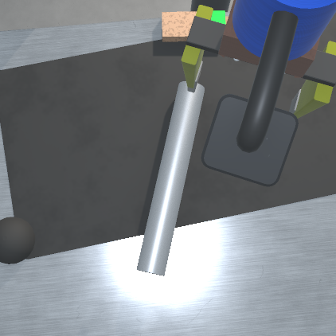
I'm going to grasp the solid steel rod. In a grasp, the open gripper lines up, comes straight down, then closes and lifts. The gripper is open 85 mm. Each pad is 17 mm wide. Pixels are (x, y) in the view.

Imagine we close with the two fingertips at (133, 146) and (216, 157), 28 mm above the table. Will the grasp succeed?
No.
